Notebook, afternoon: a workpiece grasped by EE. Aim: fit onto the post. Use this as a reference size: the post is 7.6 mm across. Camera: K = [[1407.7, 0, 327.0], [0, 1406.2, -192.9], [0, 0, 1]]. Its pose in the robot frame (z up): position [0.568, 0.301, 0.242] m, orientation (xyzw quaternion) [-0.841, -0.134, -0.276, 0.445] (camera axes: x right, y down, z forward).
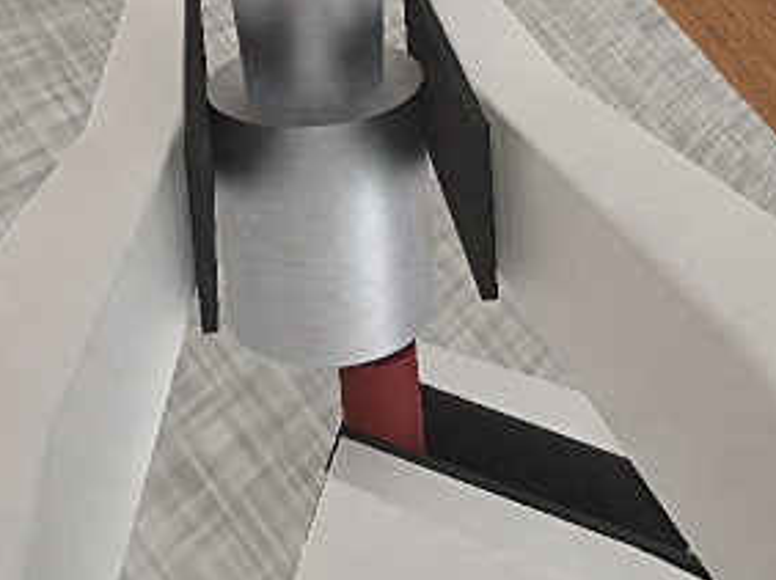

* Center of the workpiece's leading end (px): [331, 306]
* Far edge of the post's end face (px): [372, 316]
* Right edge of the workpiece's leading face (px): [435, 297]
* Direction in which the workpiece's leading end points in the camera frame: [0.07, 0.97, 0.22]
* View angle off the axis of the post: 54°
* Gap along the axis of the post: 4.7 mm
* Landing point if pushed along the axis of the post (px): [336, 349]
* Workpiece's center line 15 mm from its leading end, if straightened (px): [316, 162]
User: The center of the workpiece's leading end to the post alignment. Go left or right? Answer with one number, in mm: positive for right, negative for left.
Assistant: 3.8
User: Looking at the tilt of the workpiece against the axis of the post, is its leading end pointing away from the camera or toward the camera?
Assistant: Toward
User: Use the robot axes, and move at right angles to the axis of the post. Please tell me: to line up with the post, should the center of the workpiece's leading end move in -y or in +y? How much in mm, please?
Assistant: 0.8 mm +y
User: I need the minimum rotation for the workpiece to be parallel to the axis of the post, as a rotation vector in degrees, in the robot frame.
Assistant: [2, -1, 2]
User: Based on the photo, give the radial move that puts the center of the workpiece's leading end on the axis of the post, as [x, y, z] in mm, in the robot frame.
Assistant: [3.0, 0.8, 2.2]
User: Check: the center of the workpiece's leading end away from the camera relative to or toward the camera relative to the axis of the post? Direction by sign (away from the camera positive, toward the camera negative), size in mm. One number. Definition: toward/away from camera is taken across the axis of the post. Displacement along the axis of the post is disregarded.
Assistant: -0.7
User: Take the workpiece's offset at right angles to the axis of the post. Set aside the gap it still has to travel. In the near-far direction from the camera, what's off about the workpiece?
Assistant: It's too near the camera.
